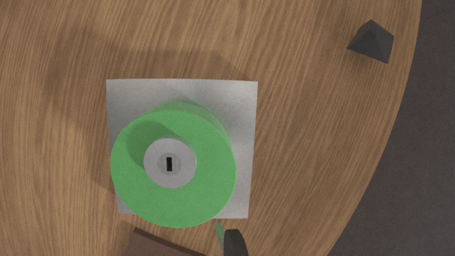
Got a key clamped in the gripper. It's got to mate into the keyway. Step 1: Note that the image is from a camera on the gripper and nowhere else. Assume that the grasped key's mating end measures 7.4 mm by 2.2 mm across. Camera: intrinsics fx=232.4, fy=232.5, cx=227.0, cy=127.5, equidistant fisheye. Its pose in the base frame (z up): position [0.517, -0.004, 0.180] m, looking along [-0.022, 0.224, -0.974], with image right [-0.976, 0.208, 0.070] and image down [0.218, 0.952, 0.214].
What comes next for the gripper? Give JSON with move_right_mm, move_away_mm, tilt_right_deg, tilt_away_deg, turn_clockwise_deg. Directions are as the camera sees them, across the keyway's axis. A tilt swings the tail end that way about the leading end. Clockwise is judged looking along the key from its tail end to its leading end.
{"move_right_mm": -29.0, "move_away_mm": -19.6, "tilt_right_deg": -1, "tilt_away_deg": 20, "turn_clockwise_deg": 2}
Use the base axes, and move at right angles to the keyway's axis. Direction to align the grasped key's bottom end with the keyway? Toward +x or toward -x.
+x
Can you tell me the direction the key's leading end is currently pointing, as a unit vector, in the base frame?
[0.15, 0.30, -0.94]
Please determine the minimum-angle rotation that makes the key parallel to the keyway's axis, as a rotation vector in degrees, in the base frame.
[-18, 9, 0]
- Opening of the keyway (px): [169, 164]
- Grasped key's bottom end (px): [217, 228]
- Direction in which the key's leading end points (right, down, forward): [-0.15, 0.12, 0.98]
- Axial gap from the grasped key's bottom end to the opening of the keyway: 24 mm
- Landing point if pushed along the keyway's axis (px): [216, 203]
